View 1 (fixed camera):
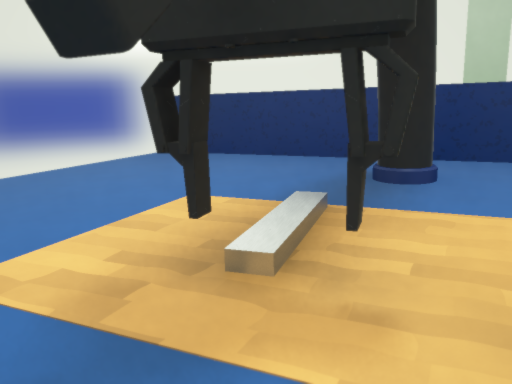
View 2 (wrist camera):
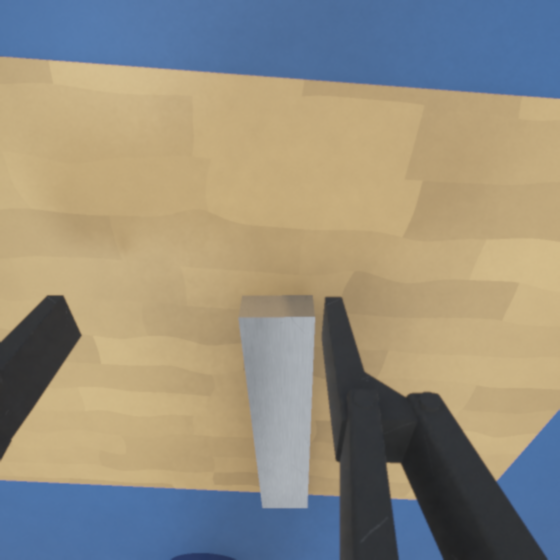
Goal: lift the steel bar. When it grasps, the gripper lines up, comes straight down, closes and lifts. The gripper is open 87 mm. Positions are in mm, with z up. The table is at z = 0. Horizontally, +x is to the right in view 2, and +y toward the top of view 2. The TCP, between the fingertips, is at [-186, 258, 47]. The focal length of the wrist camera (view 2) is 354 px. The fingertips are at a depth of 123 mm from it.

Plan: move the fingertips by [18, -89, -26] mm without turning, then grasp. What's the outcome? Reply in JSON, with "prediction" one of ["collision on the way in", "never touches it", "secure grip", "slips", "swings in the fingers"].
{"prediction": "never touches it"}

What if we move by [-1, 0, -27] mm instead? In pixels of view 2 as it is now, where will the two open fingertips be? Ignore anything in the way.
[103, 272] and [315, 273]

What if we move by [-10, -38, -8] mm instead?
[89, 370] and [290, 372]
